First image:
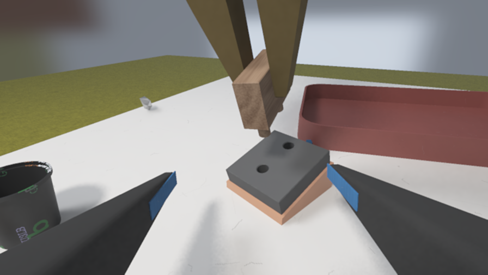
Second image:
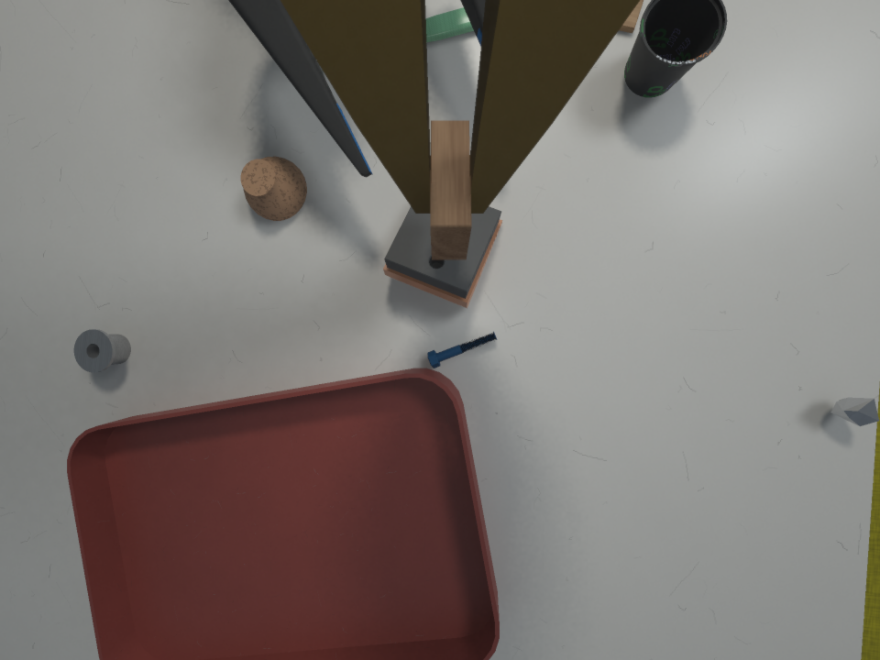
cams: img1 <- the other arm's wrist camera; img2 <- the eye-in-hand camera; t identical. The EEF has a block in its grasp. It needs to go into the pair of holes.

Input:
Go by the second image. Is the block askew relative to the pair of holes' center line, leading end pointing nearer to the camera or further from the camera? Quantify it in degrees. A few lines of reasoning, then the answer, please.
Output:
If it were straight, the block would be seen about 30° from end-on
It's seen about 30° from end-on
Its tail end leans 30 - 30 = 0°
=> 0°
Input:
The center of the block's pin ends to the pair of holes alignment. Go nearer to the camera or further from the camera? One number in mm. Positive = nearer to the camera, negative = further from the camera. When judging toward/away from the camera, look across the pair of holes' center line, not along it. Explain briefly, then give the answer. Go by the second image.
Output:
The second image: leading end at [448, 224], pair of holes at [446, 240]
The first image: leading end at [272, 121], pair of holes at [276, 156]
Let g be the gap along the axis, d the offset away from the second image's camera, and s the offset to the right in the second image
s ≈ 0.7 mm
In the second image it looks 7.3 mm out along the axis: 0.47 g + 0.88 d = 7.3
In the first image it looks 22.7 mm out along the axis: 0.75 g - 0.59 d + 0.3 s = 22.7
Solving: g = 25.7 mm, d = -5.4 mm
=> -5.4
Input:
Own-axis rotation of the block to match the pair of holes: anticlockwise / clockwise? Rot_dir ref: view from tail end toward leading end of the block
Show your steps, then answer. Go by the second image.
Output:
Across its leading end, its midline runs from [440, 224] to [455, 224]
Matched to the pair of holes, that would run from [441, 222] to [455, 227]
So it's rolled about 23° anticlockwise
=> Clockwise
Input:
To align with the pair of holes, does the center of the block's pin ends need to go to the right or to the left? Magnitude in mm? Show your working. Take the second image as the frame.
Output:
Leading end at [448, 224], pair of holes at [446, 240]
Gap along the axis ≈ 25.8 mm
Pushed straight in, it lands at [447, 248]
Its miss has a component of 1.2 px to the right
Scale that way ≈ 1.8 px/mm
Offset = 1.2 / 1.8 = 0.7 mm
=> Left, 0.7 mm
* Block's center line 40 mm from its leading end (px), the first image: [260, 63]
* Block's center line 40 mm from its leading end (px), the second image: [450, 170]
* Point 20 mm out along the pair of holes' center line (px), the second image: [446, 221]
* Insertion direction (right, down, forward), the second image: [0.00, 0.26, 0.97]
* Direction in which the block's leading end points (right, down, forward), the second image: [0.00, 0.25, 0.97]
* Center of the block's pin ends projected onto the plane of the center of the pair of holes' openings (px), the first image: [277, 151]
